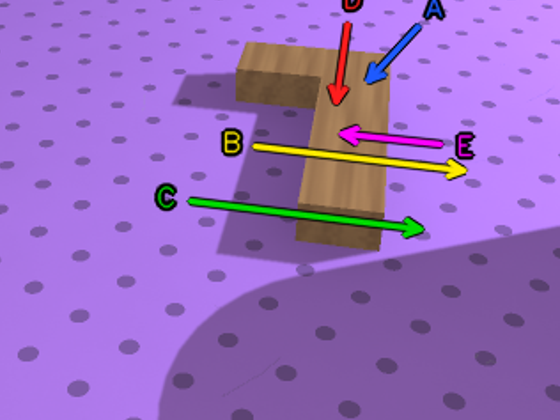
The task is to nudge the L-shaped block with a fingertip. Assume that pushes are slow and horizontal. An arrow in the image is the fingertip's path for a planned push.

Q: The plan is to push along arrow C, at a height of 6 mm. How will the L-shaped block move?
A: It slides, and turns counterclockwise by about 30° (seen from above).
